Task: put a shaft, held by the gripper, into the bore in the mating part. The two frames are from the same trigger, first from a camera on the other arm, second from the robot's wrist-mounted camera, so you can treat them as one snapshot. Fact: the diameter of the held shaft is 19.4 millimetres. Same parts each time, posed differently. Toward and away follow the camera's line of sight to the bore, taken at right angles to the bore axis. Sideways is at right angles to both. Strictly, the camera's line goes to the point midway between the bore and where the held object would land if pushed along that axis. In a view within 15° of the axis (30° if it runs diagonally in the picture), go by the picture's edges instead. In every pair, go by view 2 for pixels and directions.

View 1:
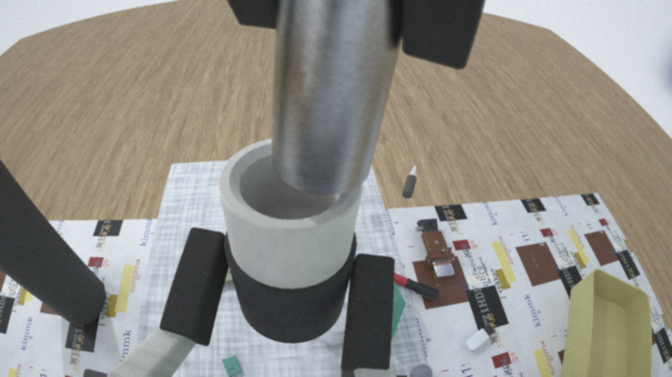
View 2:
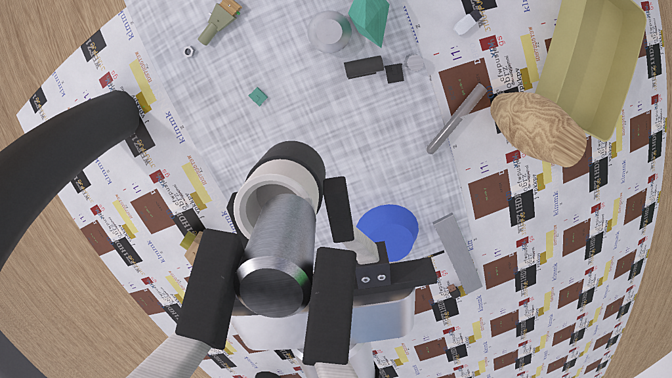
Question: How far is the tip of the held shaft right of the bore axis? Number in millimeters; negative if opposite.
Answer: 5.4
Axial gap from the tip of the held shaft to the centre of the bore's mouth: 3.2 mm

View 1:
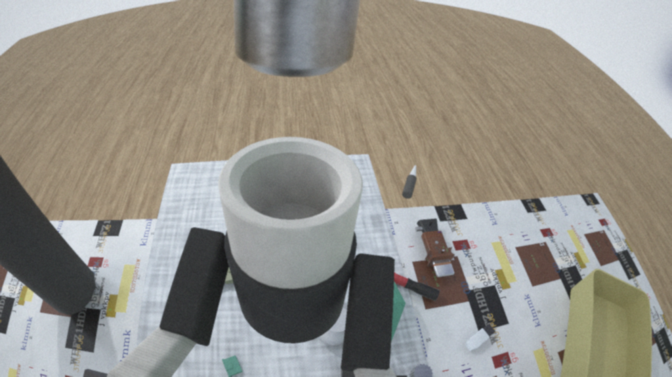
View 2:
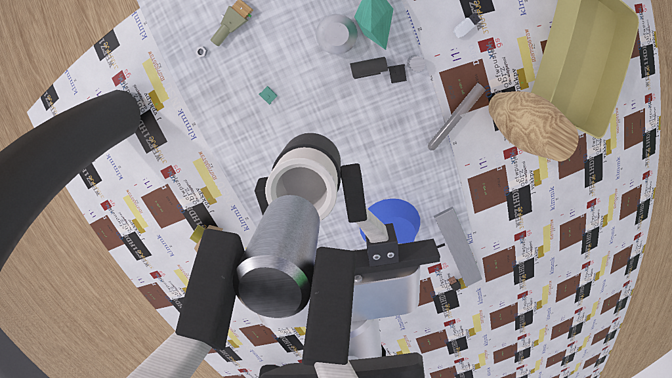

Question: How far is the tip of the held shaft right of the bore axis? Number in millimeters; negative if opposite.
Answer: 0.0
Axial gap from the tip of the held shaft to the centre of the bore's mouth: 25.0 mm

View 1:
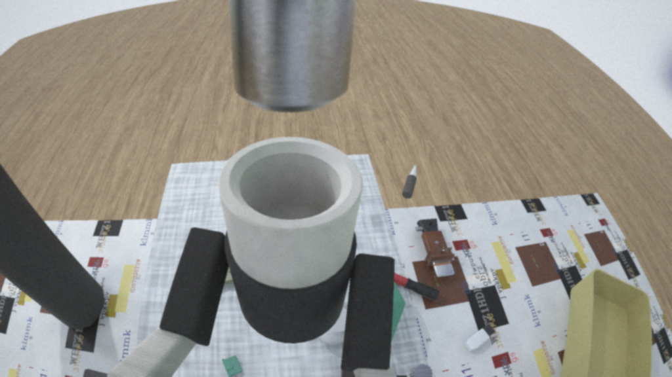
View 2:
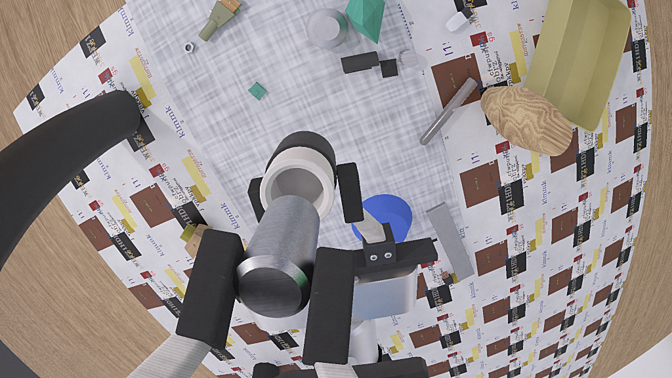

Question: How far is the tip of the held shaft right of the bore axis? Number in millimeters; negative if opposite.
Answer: 0.4
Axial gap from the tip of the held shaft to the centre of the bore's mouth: 19.3 mm

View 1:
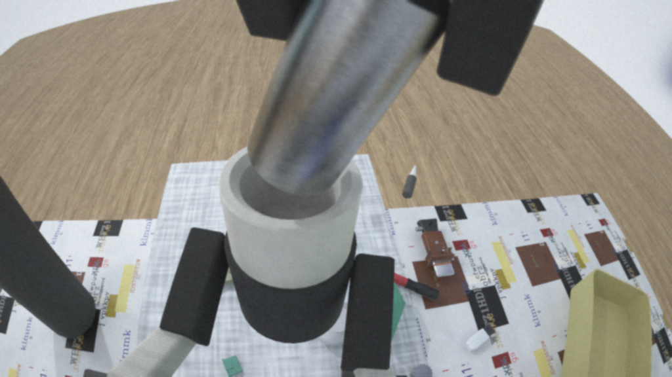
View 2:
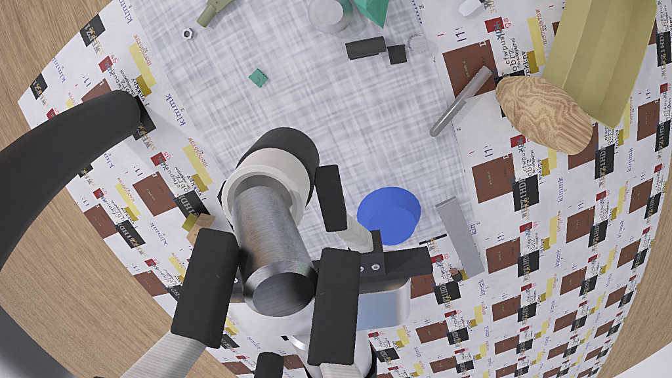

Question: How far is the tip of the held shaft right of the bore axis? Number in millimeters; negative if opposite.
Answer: -0.2
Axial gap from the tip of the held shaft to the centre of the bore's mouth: 3.4 mm

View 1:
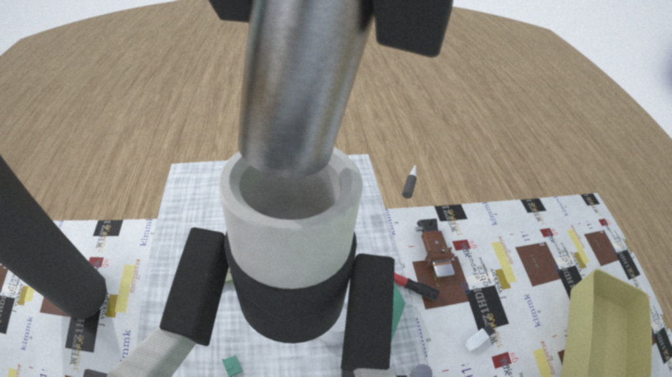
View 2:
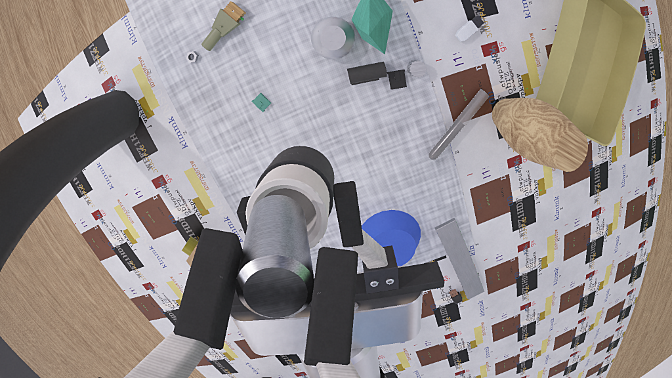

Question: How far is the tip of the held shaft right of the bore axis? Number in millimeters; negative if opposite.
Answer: -2.8
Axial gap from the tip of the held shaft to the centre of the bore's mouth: 4.2 mm

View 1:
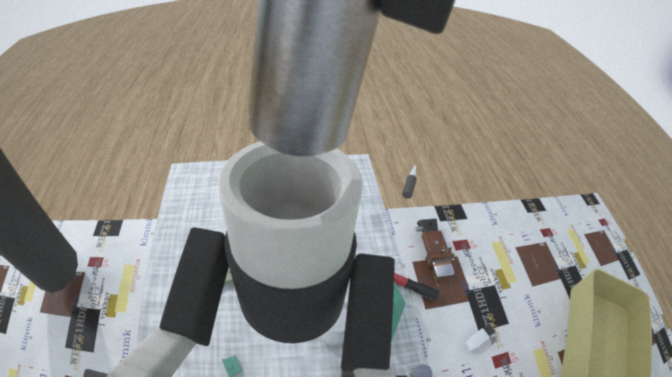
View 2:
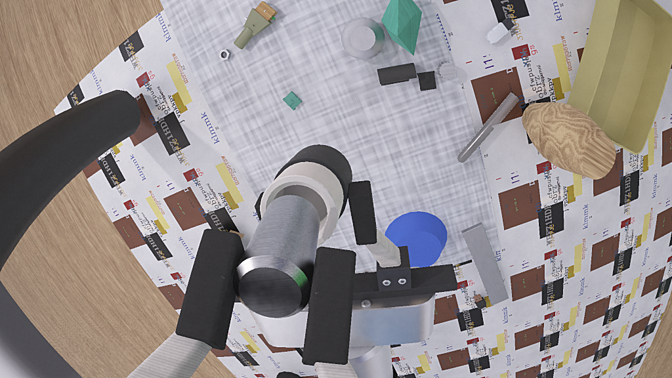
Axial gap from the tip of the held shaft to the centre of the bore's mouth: 9.5 mm
